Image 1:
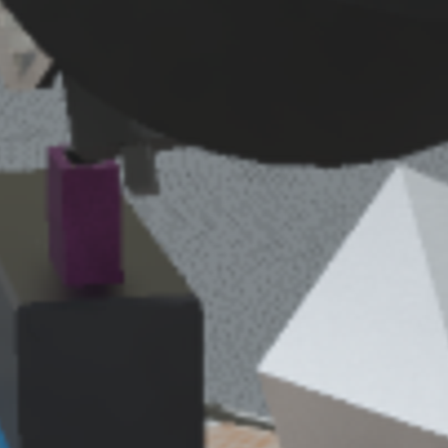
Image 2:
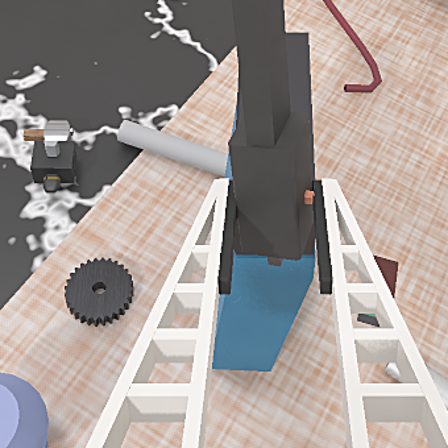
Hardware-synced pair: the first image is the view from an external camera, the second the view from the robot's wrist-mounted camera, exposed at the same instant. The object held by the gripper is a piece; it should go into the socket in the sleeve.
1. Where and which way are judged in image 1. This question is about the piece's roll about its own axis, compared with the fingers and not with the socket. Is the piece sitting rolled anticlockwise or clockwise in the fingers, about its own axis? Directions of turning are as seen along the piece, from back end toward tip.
clockwise

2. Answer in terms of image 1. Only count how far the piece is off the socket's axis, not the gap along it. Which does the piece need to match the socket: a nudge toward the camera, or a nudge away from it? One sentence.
It needs a nudge away from the camera.

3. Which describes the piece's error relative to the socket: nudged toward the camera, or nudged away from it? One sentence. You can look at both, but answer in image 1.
It's nudged toward the camera.

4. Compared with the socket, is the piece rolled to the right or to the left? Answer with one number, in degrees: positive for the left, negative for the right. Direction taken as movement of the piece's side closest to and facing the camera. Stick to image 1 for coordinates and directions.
15

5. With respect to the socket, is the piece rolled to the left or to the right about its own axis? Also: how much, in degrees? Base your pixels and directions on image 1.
15° left

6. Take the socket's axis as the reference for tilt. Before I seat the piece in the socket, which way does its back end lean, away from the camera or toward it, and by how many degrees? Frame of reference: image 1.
Away from the camera, by 19 degrees.

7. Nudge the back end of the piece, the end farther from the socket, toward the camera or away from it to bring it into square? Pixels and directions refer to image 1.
Toward the camera
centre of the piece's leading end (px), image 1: (143, 192)
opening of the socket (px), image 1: (82, 156)
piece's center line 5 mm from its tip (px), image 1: (137, 150)
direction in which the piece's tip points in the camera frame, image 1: [0.13, 0.96, -0.24]
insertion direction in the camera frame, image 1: [0.03, 0.99, 0.10]
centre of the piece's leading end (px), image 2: (279, 252)
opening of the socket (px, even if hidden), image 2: (271, 143)
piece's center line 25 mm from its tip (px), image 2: (272, 165)
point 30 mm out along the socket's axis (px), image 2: (271, 66)
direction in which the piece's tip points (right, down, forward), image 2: [0.07, 0.84, 0.53]
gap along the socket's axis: 3 mm
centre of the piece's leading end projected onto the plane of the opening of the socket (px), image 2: (279, 258)
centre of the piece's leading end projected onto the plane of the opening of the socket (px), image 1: (143, 217)
